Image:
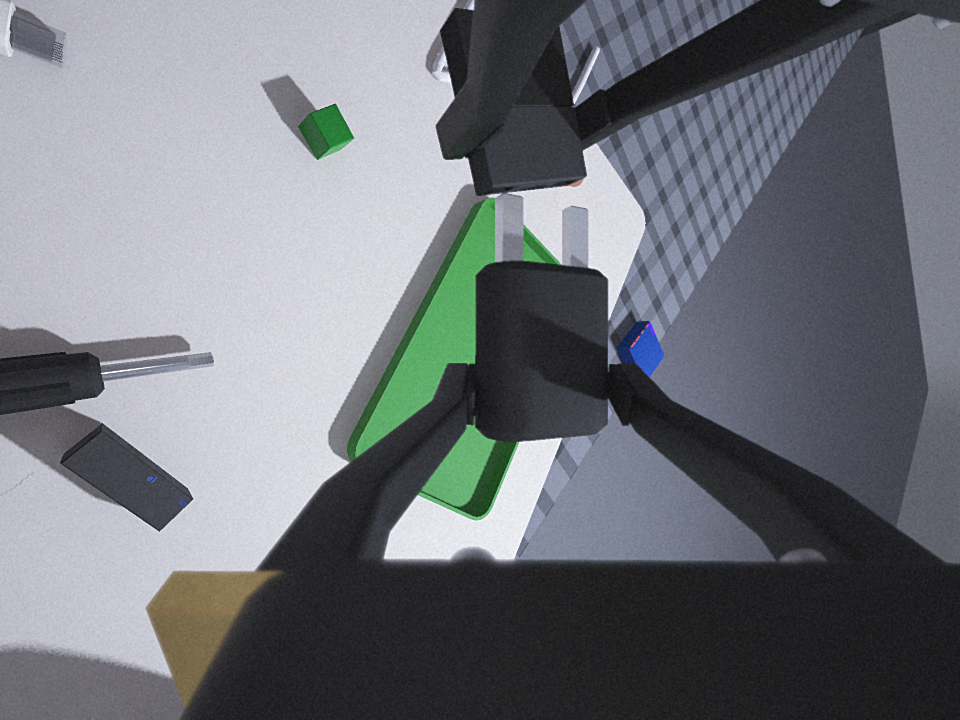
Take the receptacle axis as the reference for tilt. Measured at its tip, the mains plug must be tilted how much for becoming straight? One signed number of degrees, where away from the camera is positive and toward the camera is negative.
-10°

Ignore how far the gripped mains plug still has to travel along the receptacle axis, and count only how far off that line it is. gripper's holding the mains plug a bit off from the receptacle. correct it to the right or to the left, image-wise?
to the left

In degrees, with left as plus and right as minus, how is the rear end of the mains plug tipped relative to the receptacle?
+11°

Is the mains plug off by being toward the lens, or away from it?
Toward the lens, 2.5 mm.

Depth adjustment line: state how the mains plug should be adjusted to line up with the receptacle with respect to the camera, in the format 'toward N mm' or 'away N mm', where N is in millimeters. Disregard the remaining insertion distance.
away 2.5 mm

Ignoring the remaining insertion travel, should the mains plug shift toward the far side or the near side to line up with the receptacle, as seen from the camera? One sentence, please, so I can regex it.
It should shift toward the far side.
